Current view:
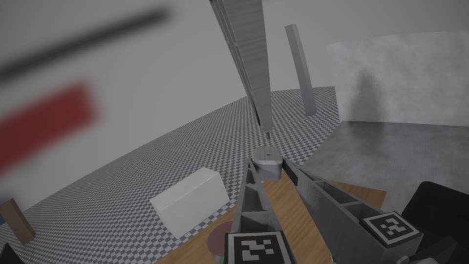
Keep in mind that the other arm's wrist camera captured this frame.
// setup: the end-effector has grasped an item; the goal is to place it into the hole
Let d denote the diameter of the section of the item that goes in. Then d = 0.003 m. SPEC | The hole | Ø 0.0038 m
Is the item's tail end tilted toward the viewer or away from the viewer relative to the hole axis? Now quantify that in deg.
Hard to tell from this view: probably between 52° toward and 13° away. A closer look or another angle would help.
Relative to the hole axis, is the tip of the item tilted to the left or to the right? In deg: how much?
Hard to tell from this view: somewhere between 8° left and 25° right. I'd look again from closer, or from another side.
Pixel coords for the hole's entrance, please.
(269, 154)
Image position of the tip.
(268, 138)
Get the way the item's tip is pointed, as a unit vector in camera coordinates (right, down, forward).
[0.26, 0.82, 0.51]
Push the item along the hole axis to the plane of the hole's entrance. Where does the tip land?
(268, 153)
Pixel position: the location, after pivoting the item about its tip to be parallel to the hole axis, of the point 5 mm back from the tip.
(269, 132)
